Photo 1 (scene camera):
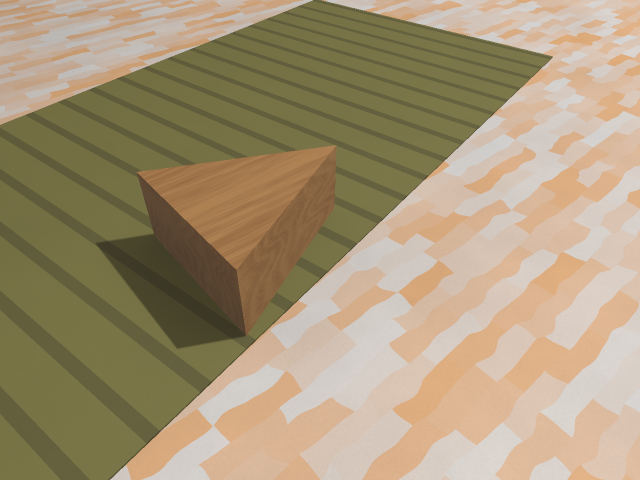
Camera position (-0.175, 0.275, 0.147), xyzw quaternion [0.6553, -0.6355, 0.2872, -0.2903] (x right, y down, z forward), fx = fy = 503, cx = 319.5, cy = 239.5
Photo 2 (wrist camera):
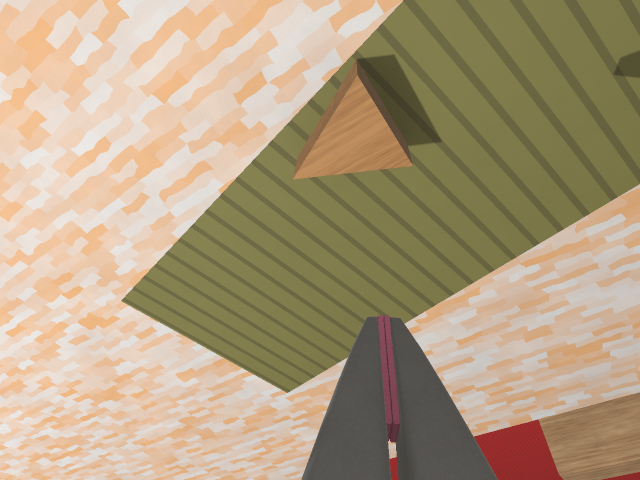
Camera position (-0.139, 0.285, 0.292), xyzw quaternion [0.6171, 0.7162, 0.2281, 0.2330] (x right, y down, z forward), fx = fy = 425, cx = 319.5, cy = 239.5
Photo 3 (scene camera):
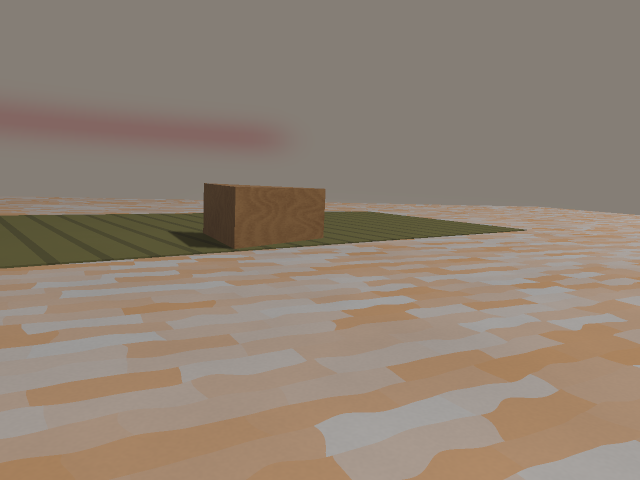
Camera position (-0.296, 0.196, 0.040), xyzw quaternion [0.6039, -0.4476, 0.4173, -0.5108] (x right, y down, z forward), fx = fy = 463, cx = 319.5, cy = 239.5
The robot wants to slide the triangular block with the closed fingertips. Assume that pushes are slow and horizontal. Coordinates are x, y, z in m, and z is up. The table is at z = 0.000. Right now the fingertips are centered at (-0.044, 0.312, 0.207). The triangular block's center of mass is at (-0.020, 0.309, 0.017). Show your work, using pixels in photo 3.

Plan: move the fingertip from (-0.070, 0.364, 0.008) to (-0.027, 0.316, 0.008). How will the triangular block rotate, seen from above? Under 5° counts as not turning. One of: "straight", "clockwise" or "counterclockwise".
Center of mass: (255, 213)
Path: (131, 227) to (240, 226)
The line of the push goes through the center of mass.
That leaves almost no lever to turn it.
Answer: straight
